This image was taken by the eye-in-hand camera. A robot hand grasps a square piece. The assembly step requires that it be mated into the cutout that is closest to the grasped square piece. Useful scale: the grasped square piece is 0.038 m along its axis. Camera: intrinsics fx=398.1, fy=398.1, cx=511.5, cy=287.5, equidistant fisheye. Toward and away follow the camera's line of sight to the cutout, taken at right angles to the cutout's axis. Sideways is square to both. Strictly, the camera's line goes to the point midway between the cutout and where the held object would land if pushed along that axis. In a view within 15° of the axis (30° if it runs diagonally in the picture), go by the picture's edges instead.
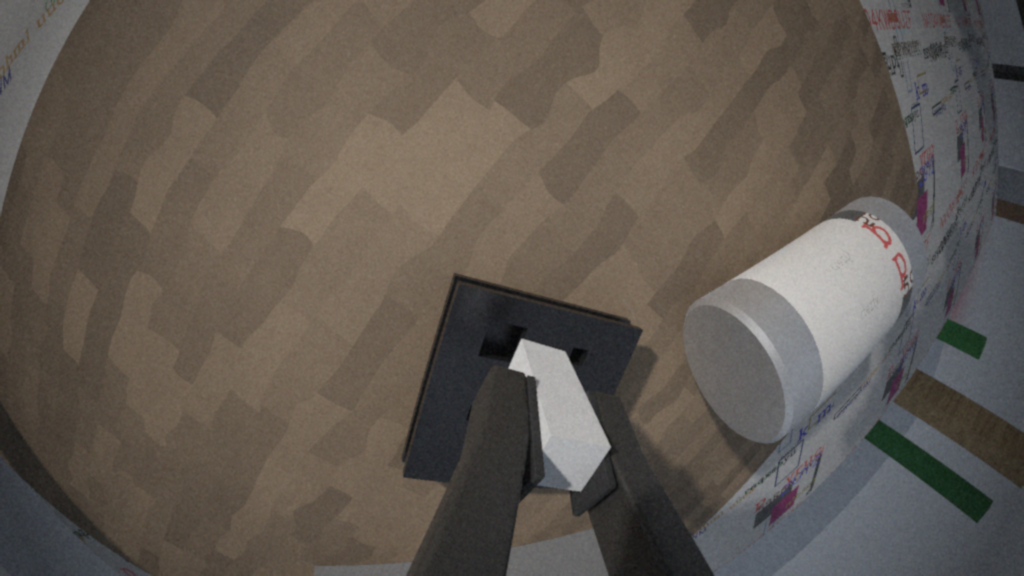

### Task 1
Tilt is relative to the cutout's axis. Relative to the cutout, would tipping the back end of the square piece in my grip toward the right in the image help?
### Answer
Yes
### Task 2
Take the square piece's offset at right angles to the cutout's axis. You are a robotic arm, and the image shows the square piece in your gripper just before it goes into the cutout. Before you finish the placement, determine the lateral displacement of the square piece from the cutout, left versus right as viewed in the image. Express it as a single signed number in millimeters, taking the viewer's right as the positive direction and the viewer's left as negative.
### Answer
+4.2 mm
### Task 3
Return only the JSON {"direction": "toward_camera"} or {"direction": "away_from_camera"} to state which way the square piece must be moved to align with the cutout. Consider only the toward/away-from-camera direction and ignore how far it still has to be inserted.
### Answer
{"direction": "away_from_camera"}
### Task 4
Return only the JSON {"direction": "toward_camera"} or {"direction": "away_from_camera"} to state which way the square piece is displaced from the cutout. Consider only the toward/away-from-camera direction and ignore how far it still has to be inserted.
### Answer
{"direction": "toward_camera"}
